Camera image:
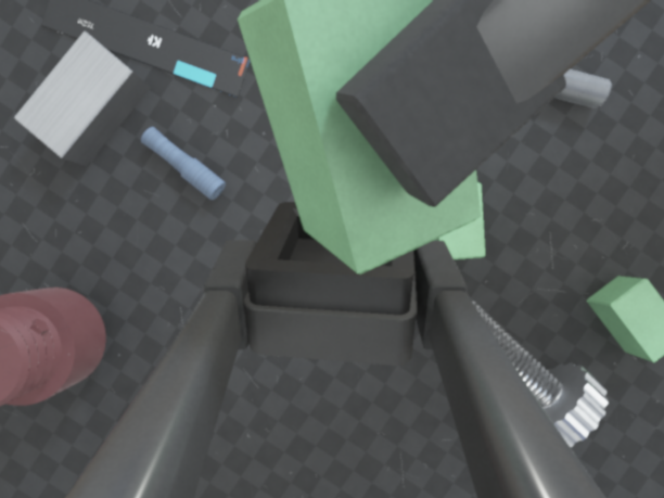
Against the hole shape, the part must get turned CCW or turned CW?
CW

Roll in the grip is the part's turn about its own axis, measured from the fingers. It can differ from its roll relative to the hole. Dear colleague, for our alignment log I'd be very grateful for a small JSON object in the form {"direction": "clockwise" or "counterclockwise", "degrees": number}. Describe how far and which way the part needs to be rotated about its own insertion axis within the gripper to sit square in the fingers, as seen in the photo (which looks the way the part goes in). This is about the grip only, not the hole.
{"direction": "clockwise", "degrees": 7}

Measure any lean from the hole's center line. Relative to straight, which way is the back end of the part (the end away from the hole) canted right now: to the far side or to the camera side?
Far side

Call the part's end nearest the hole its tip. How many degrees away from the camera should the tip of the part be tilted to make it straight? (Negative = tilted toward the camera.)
2°

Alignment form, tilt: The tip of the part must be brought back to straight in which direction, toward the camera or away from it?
The tip must be brought back 2° away from the camera.

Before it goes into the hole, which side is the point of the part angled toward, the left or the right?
It's angled toward the right.

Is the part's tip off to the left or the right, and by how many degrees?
The right, 14°

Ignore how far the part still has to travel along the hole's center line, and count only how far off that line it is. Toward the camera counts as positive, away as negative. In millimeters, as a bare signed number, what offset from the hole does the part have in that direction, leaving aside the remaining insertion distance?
25.0

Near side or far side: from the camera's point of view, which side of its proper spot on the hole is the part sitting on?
Near side

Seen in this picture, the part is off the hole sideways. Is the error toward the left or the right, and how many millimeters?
Toward the right, 10.6 mm

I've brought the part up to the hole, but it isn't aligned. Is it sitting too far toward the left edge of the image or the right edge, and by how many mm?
The right edge, 10.6 mm
